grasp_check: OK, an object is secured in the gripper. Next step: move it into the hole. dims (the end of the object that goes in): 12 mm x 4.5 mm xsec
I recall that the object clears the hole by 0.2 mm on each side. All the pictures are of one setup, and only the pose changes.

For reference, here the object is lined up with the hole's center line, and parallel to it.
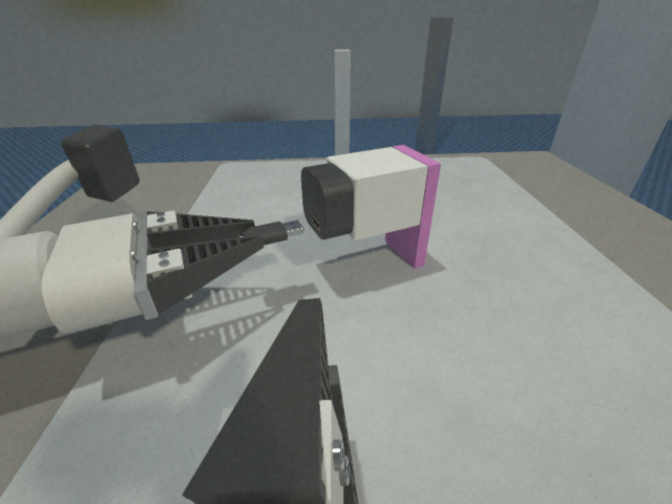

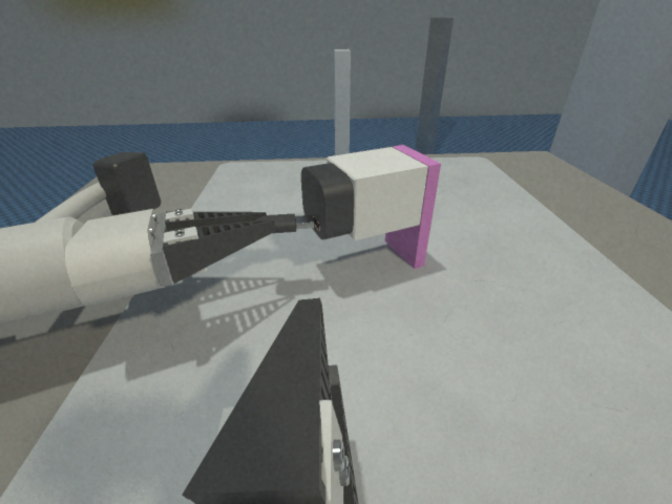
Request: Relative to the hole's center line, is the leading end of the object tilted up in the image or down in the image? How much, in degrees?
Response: down, 8.7 degrees

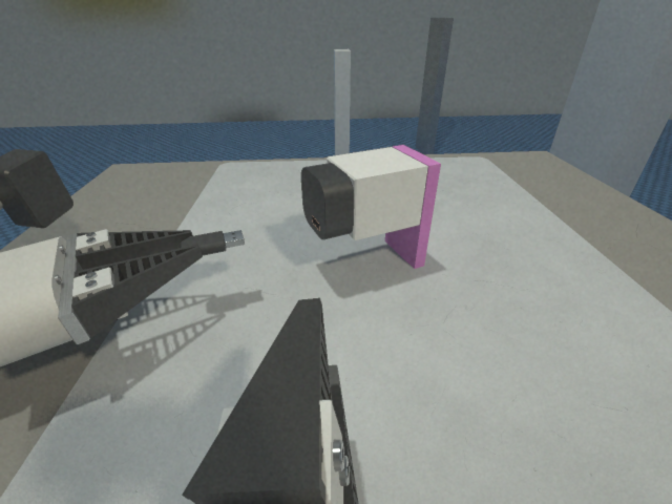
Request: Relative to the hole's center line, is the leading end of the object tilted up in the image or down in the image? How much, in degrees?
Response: down, 1.7 degrees
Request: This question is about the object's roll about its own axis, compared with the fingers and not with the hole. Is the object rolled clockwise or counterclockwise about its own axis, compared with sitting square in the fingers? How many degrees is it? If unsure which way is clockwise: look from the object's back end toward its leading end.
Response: clockwise, 3.6 degrees

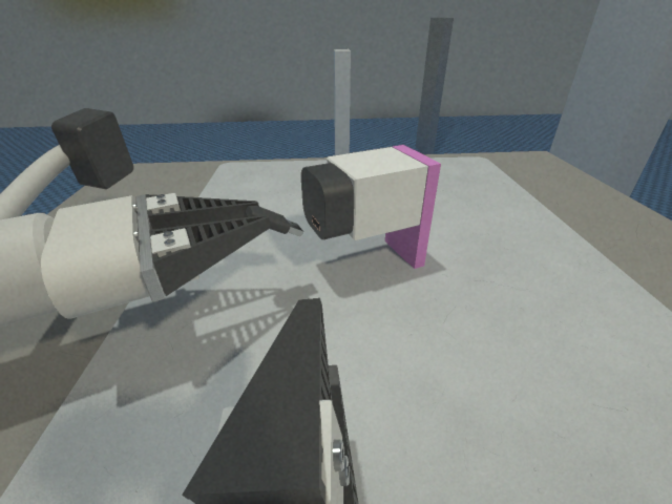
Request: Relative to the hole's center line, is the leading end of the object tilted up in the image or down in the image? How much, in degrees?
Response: down, 27.7 degrees

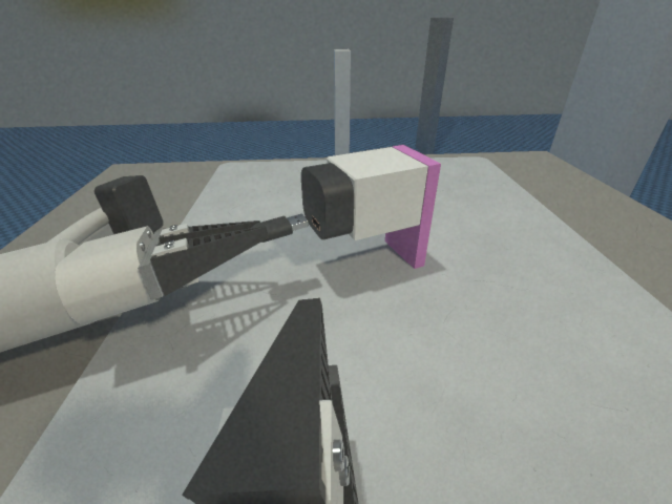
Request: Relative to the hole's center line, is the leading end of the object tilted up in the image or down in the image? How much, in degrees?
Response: up, 3.7 degrees

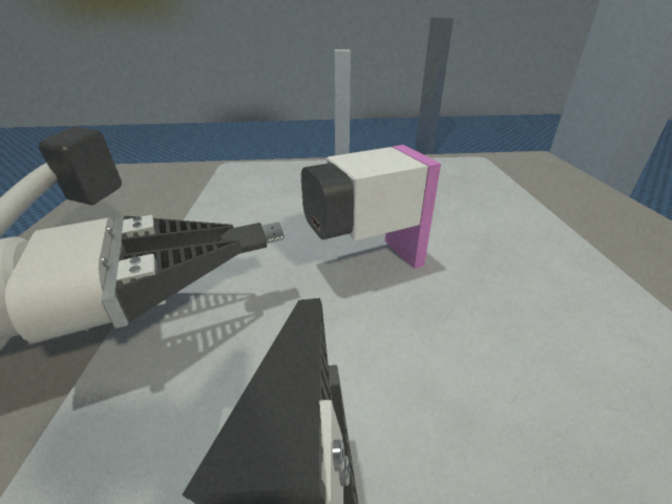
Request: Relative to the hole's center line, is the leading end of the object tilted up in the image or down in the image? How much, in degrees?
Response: 0.0 degrees
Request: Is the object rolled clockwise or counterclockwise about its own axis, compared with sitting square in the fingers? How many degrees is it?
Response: clockwise, 30.0 degrees

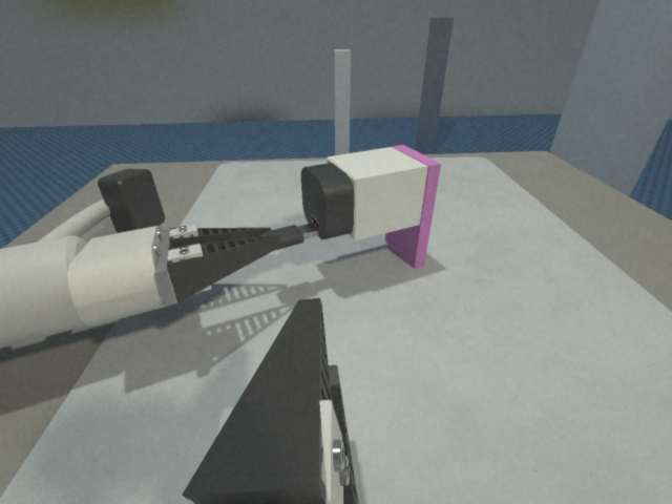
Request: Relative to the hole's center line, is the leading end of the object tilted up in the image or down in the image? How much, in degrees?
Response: up, 1.8 degrees
